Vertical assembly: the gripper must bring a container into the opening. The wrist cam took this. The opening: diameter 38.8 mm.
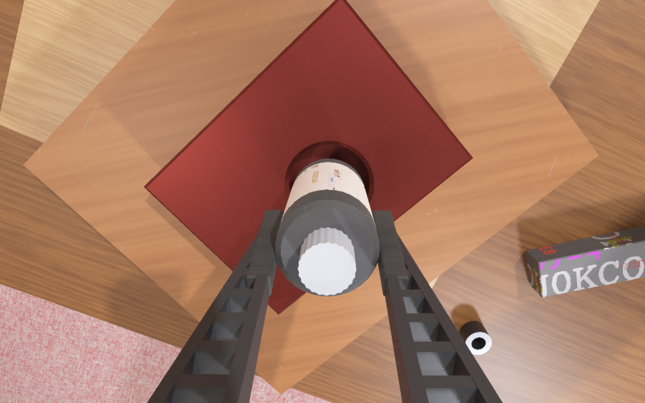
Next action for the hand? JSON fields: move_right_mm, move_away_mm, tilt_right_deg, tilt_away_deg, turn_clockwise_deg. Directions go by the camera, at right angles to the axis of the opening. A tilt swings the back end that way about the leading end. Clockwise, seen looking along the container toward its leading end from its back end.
{"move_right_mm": 0.3, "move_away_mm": -1.0, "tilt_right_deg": 0, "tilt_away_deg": 0, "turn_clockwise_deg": 0}
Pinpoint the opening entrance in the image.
(329, 185)
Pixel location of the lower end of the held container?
(328, 193)
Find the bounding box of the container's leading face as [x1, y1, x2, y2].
[297, 162, 360, 222]
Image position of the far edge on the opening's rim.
(328, 223)
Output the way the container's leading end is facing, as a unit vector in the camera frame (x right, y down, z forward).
[0.00, -0.30, 0.96]
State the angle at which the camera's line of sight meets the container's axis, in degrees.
16
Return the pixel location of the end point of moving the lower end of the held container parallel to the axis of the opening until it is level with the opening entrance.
(328, 187)
